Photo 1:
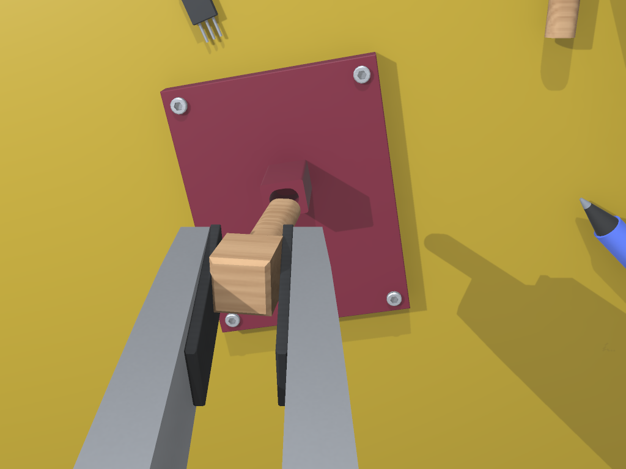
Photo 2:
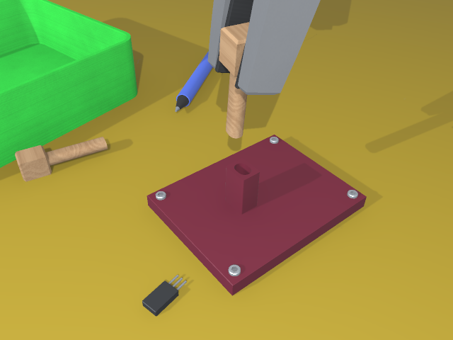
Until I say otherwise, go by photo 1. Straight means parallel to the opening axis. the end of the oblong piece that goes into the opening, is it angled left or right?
right
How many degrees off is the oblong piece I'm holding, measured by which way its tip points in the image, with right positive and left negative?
5°
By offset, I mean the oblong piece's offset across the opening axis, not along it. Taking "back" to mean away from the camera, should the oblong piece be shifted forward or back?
back
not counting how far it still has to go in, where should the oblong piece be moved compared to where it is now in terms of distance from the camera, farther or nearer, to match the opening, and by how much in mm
farther, 4.9 mm
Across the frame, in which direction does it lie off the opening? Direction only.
right
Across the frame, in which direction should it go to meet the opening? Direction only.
left
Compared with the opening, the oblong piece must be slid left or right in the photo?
Left
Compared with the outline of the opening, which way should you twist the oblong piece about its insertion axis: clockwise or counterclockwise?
Twist it counterclockwise.
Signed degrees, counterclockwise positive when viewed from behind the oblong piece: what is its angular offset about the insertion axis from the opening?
-10
